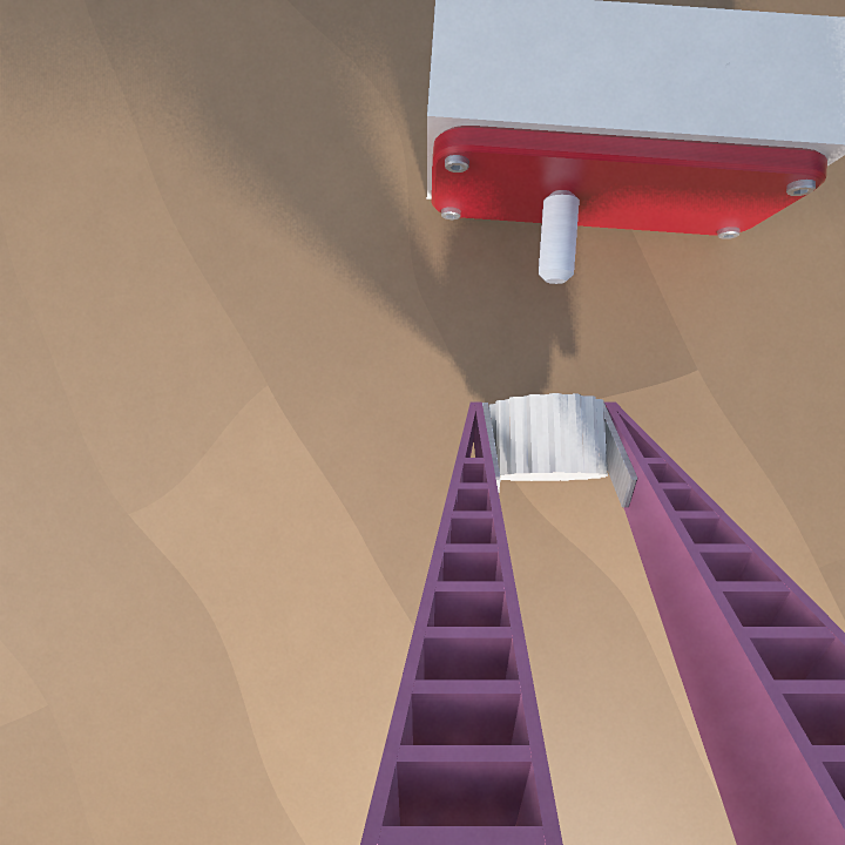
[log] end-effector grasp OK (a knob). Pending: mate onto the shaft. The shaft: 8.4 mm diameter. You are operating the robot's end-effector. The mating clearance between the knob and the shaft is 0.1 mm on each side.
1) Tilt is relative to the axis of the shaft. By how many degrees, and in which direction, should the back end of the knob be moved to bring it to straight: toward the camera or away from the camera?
8.7°, away from the camera

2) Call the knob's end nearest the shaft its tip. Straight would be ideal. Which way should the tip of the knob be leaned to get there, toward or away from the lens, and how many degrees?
Toward the lens, 8.7°

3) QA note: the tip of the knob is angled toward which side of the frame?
Left
